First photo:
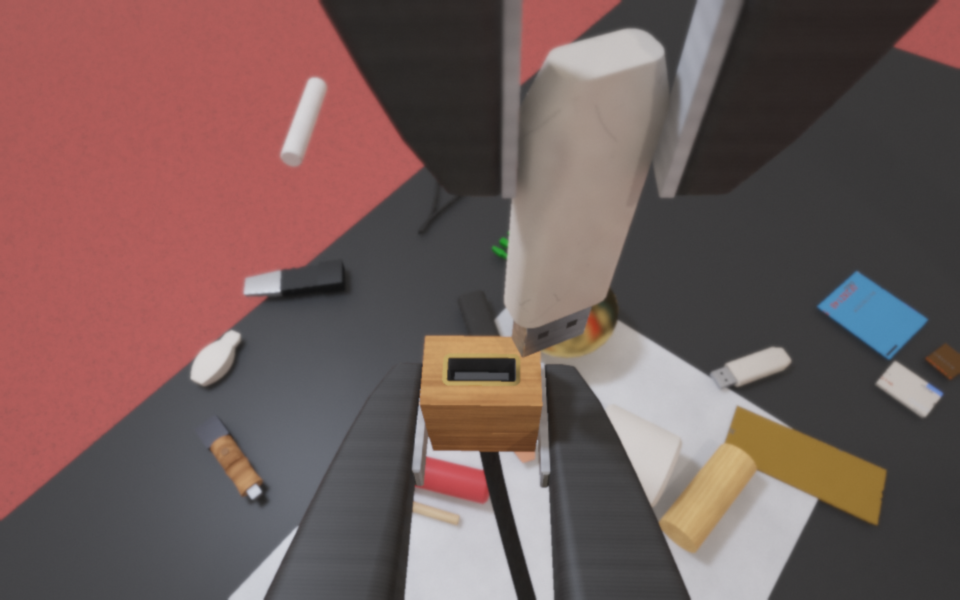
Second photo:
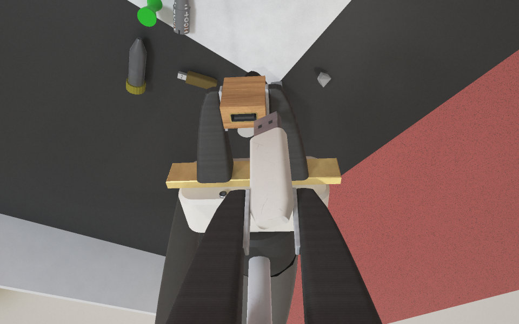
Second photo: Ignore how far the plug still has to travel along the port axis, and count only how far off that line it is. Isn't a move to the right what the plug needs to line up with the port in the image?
No
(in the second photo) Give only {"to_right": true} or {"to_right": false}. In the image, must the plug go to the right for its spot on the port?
{"to_right": false}
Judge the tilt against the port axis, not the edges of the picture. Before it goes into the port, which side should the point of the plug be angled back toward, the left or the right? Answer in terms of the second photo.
It should be angled back toward the right.
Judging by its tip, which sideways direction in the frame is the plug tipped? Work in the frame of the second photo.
Left
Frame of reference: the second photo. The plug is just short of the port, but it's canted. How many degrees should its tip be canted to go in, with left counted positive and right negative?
-2°
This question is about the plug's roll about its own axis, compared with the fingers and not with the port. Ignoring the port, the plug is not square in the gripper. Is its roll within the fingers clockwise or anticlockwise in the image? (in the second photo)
Anticlockwise
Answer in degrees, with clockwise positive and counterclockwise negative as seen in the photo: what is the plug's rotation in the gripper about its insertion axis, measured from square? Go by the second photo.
-26°
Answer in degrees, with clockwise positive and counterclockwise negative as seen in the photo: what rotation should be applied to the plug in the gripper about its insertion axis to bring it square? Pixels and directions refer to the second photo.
+26°
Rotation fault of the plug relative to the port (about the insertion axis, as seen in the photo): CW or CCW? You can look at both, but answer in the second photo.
CCW
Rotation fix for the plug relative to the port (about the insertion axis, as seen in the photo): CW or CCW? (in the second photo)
CW
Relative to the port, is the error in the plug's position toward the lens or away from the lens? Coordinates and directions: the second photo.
Toward the lens
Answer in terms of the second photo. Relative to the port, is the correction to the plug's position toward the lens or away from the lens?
Away from the lens
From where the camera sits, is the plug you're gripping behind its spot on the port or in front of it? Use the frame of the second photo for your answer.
In front
